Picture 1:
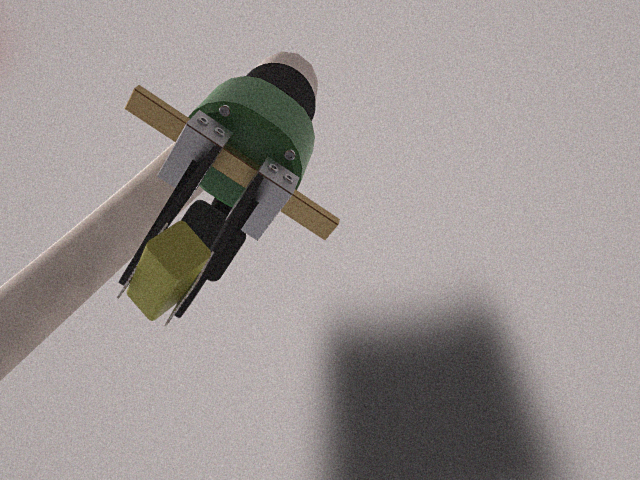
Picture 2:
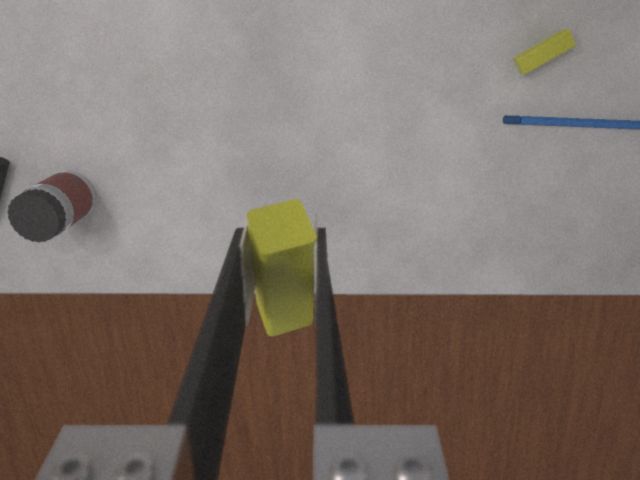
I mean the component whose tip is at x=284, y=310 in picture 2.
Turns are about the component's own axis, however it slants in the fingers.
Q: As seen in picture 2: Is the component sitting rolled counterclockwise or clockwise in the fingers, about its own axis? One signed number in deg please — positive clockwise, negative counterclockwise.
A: -20
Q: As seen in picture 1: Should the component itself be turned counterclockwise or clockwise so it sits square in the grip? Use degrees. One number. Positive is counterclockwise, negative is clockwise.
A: +20
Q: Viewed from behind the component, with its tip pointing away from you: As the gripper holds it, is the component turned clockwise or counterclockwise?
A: counterclockwise
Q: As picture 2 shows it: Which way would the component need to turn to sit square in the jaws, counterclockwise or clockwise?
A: clockwise
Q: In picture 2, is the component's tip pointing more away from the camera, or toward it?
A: away
